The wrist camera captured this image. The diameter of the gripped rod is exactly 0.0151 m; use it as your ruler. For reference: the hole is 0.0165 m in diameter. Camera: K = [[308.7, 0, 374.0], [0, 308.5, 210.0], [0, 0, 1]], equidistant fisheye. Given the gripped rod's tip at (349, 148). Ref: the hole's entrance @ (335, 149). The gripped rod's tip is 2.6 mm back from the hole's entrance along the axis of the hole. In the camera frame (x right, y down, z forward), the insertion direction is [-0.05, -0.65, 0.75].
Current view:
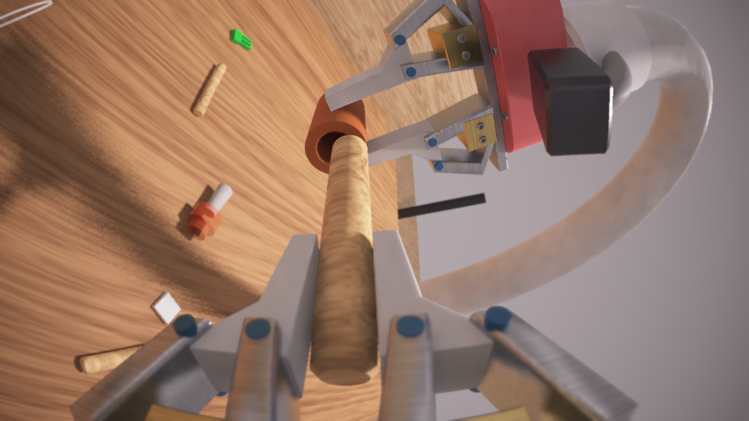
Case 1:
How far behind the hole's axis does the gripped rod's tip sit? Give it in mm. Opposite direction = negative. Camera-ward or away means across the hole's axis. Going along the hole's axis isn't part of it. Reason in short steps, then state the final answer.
Leading end at (349, 148), hole at (335, 149)
Gap along the axis ≈ 2.6 mm
Pushed straight in, it lands at (350, 145)
Its miss has a component of 4.7 px toward the viewer
Scale that way ≈ 1.97 px/mm
Offset = 4.7 / 1.97 = 2.4 mm
Answer: -2.4

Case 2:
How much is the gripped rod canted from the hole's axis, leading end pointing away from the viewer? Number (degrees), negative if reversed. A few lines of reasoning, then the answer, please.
If it were straight, the gripped rod would be seen about 29° from end-on
It's seen about 29° from end-on
Its rear end leans 29 - 29 = 0°
Answer: 0

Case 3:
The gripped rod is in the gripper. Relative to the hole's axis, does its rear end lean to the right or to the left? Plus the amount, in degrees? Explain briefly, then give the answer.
Leading end at (349, 148)
50 mm back along its center line: (346, 229)
If it were straight, that would be at (347, 230)
The difference has a component of 0.3 px to the left
At about 3.3 px/mm, that's 0.3 / 3.3 = 0.1 mm
Its rear end leans asin(0.1 / 50) = 0° that way
Answer: 0°
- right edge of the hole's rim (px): (354, 150)
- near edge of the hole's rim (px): (336, 132)
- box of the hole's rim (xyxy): [317, 132, 354, 164]
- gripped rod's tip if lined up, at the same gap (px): (335, 152)
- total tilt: 1°
